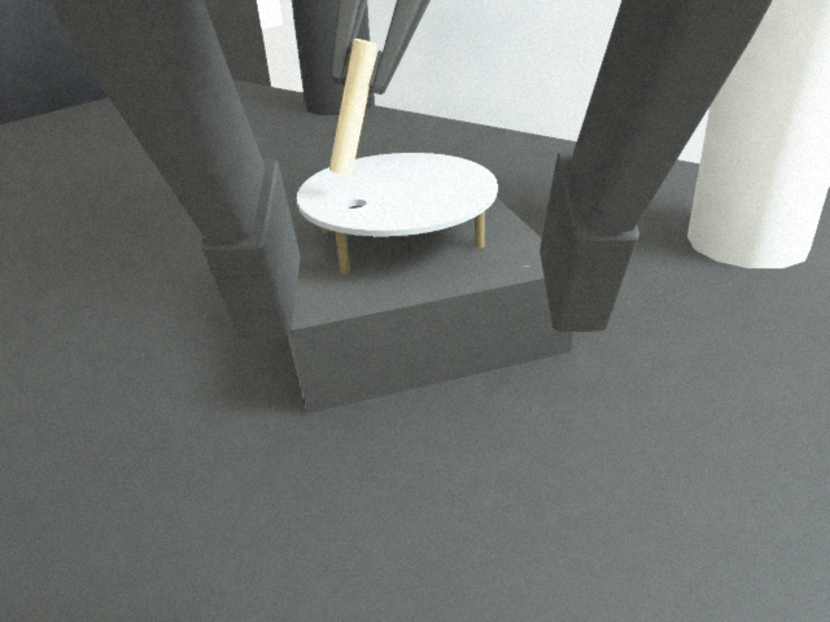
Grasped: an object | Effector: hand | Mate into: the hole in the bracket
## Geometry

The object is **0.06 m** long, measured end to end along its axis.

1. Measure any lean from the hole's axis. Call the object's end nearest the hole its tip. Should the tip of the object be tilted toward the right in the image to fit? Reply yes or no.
yes

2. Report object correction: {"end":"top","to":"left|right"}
{"end":"top","to":"left"}

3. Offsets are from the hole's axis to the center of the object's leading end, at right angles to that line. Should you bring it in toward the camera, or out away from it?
In toward the camera

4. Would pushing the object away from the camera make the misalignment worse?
Yes

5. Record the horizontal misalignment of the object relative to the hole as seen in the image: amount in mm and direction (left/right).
5.2 mm left

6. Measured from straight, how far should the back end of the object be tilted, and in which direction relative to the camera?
4.9°, toward the camera

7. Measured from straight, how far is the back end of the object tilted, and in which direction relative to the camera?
4.9°, away from the camera

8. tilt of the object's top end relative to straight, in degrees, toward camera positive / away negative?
-4.9°
